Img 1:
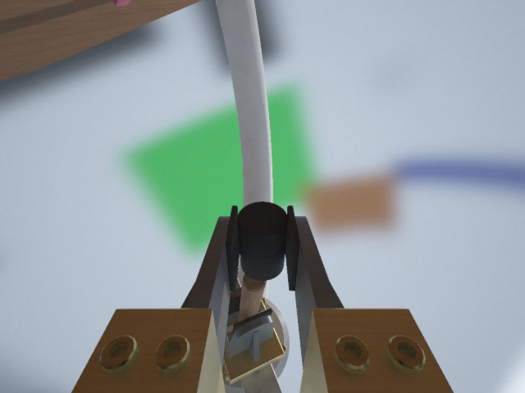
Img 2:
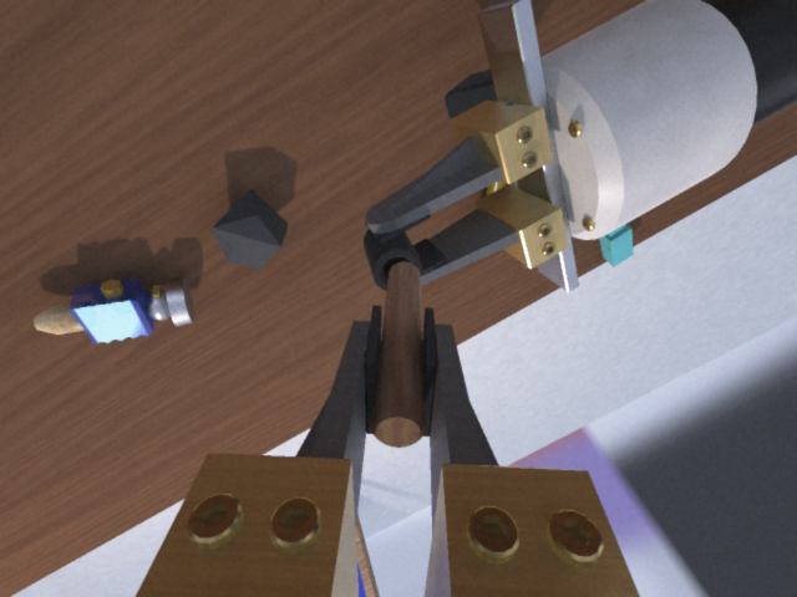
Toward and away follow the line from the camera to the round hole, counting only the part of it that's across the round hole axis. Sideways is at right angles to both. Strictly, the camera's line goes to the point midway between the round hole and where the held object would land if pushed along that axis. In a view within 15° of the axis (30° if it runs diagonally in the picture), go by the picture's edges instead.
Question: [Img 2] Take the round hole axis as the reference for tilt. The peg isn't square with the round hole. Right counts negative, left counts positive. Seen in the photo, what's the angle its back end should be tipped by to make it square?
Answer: -12°

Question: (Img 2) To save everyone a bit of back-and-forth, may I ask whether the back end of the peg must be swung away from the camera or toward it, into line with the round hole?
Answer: Away

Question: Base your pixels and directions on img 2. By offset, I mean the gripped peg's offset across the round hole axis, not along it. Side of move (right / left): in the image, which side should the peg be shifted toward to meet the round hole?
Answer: Left

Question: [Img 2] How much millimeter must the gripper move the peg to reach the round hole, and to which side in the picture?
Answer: 1 mm to the left

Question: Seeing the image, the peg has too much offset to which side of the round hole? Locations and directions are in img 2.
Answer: The right

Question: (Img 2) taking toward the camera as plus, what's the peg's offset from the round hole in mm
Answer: +3 mm

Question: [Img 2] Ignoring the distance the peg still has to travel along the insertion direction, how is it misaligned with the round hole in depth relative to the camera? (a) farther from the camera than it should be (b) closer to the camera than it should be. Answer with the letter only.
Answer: b

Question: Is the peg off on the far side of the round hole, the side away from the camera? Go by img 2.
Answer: No
